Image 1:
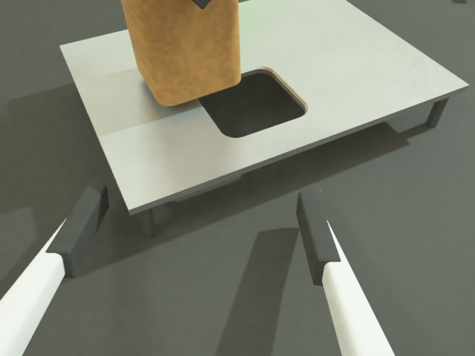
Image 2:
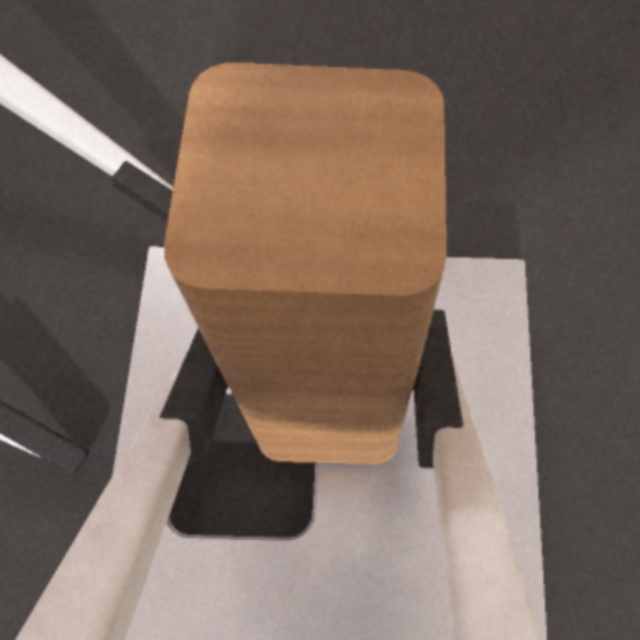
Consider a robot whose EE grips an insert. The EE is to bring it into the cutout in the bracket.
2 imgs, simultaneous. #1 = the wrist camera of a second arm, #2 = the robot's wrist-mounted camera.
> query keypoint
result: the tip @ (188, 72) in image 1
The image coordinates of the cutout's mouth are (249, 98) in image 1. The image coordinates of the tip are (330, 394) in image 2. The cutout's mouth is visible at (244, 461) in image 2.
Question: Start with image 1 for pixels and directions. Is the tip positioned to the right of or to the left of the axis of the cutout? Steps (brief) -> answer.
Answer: Tip at (188, 72), cutout at (249, 98)
Gap along the axis ≈ 5.0 mm
Pushed straight in, it lands at (189, 82)
Its miss has a component of 59.2 px left
Scale that way ≈ 2.38 px/mm
Offset = 59.2 / 2.38 = 24.9 mm
Answer: Left
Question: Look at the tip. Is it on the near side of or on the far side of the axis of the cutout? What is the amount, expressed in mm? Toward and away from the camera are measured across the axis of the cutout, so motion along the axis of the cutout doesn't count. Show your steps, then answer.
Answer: Image 1: tip at (188, 72), cutout at (249, 98)
Image 2: tip at (330, 394), cutout at (244, 461)
Let g be the gap along the axis, d the offset away from image 1's camera, and s the offset to the right in image 1
s ≈ -24.8 mm
In image 1 it looks 10.5 mm out along the axis: 0.8 g + 0.6 d + 0.05 s = 10.5
In image 2 it looks -1.6 mm out along the axis: 0.22 g - 0.9 d - 0.37 s = -1.6
Solving: g = 4.8 mm, d = 13.1 mm
Answer: Far side, 13.1 mm
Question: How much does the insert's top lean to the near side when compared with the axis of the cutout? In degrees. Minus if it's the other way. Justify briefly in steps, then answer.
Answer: Tip at (188, 72)
30 mm back along its center line: (178, 2)
If it were straight, that would be at (181, 2)
The difference has a component of 0.4 px to the near side
At about 1.27 px/mm, that's 0.4 / 1.27 = 0.3 mm
Its top leans asin(0.3 / 30) = 1° that way, so its tip points to the far side
Answer: +1
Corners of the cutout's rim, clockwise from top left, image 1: (189, 86), (266, 64), (312, 111), (228, 140)
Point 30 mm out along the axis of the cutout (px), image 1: (250, 31)
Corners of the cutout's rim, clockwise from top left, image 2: (182, 390), (319, 394), (311, 538), (163, 534)
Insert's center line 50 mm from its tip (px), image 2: (324, 323)
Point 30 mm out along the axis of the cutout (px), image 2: (225, 439)
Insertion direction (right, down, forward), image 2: [-0.03, 0.38, 0.92]
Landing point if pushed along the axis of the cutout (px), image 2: (331, 398)
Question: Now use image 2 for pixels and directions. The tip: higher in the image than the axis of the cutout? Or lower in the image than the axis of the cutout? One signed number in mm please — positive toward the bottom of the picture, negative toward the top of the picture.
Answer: -17.0
